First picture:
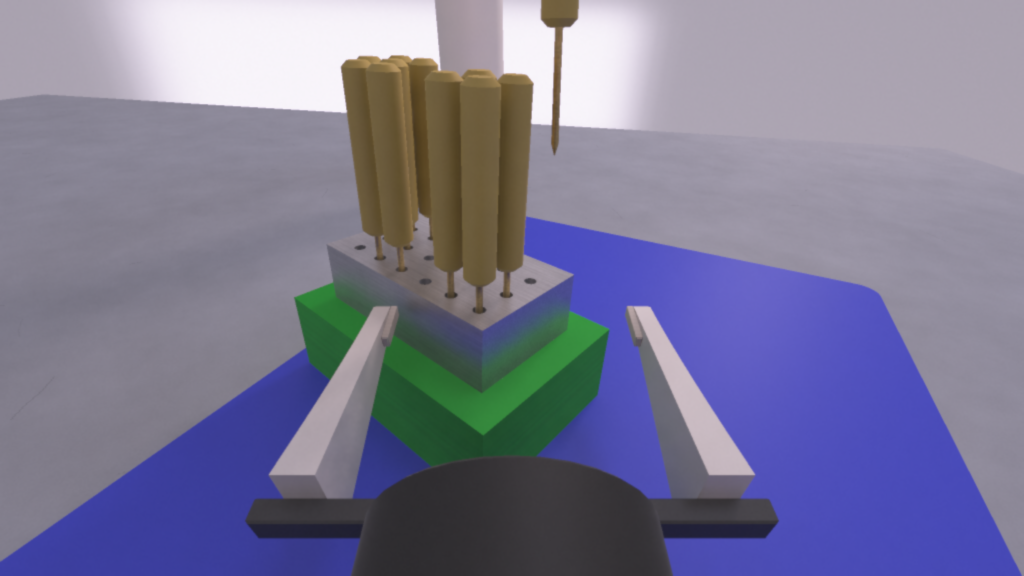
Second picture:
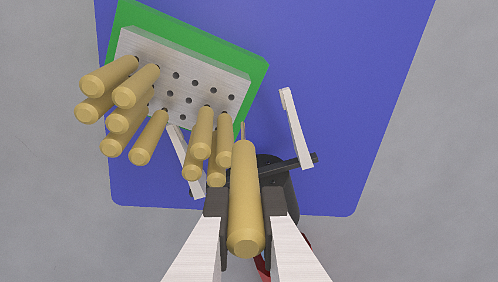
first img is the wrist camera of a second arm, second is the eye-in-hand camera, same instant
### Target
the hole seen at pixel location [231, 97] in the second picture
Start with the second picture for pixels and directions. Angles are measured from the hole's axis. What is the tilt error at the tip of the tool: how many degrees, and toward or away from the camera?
2° away from the camera
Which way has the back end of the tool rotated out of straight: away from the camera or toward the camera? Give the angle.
Toward the camera, 2°
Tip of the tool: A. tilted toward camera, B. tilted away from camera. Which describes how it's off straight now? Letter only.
B
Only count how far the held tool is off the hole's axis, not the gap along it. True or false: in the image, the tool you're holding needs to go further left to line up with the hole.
True
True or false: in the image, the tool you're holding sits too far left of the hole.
False
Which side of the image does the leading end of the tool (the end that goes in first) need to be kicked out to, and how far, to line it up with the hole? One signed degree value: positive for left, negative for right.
3°
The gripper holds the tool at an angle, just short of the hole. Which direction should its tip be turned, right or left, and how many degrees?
Left, 3 degrees
